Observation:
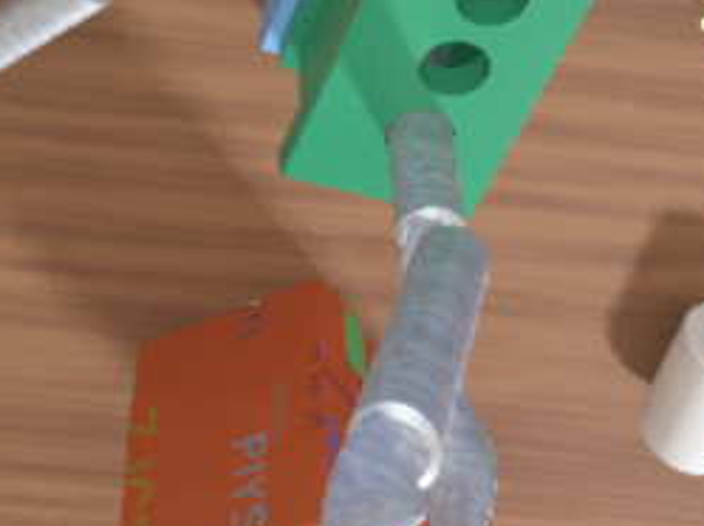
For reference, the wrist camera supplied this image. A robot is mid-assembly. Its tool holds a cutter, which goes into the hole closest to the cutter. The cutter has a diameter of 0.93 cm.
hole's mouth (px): (454, 68)
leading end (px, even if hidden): (452, 258)
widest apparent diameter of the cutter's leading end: 63 px
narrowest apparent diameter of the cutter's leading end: 56 px
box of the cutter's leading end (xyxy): [422, 228, 483, 287]
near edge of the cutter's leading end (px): (451, 228)
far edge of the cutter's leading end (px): (453, 287)
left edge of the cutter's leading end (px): (422, 258)
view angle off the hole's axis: 43.2 degrees
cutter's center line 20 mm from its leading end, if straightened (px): (471, 405)
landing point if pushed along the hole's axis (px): (430, 83)
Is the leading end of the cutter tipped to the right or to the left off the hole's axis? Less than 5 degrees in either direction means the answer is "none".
right
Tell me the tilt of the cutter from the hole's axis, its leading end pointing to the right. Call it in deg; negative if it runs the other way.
11.2
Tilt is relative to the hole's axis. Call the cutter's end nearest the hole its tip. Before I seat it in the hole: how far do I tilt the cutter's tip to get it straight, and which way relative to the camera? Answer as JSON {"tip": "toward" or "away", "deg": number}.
{"tip": "toward", "deg": 24.9}
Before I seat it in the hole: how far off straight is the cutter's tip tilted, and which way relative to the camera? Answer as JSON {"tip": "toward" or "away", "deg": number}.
{"tip": "away", "deg": 24.9}
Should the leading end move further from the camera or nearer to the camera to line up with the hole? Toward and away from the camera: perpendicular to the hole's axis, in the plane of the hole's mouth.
nearer
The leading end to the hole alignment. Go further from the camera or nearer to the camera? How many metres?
nearer, 0.0021 m
